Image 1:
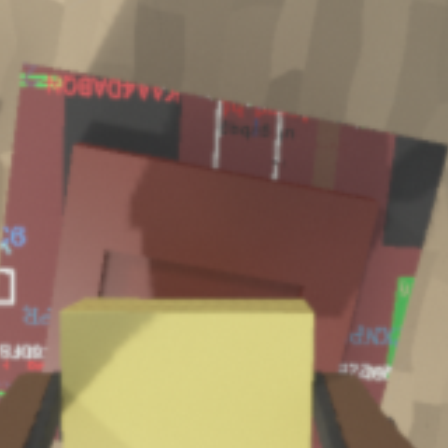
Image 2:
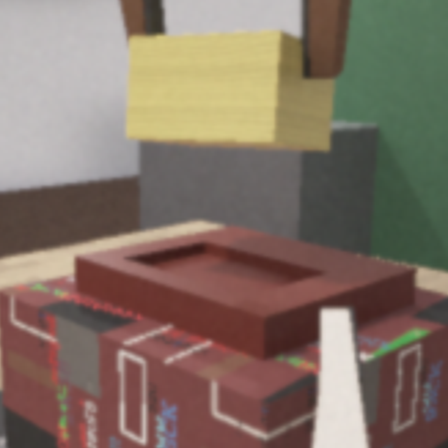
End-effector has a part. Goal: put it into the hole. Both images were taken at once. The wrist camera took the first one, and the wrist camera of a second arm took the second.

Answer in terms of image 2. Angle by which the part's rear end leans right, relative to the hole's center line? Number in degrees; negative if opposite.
2
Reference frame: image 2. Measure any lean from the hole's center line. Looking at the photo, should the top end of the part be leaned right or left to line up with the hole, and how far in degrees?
Left, 2°
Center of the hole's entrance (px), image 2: (223, 265)
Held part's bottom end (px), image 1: (193, 367)
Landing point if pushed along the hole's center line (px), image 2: (226, 264)
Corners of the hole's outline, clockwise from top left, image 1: (105, 249), (304, 285), (276, 407), (85, 374)
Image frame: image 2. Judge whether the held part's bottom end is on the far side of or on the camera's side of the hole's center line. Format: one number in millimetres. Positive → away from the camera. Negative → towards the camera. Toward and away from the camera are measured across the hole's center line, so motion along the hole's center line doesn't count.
0.8
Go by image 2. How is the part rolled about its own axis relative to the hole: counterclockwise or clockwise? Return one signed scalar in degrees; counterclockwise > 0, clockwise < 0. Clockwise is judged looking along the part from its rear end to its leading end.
10
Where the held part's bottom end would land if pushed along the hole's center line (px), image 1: (193, 326)
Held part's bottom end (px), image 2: (227, 144)
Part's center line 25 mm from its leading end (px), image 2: (233, 48)
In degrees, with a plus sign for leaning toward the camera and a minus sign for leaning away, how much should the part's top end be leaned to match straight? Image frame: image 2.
+8°
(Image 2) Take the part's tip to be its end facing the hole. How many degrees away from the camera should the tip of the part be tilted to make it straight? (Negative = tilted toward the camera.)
8°
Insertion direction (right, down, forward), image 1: [0.00, -0.30, 0.95]
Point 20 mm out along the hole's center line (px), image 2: (224, 193)
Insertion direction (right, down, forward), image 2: [-0.03, 0.96, 0.27]
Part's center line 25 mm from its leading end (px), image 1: (186, 389)
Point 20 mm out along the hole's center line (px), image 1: (192, 354)
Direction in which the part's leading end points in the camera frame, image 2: [-0.06, 0.99, 0.13]
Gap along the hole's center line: 33.1 mm
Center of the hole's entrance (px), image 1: (193, 330)
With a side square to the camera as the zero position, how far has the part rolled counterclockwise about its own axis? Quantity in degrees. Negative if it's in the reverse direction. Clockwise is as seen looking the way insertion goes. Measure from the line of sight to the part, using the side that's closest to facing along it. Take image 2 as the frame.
-35
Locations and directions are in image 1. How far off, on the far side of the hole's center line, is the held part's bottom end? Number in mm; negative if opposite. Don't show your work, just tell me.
-1.1
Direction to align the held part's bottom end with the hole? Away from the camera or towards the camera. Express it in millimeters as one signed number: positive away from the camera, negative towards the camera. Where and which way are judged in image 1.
1.1
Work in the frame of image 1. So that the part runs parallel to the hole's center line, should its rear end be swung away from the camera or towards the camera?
Away
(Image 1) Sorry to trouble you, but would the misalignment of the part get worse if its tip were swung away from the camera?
Yes
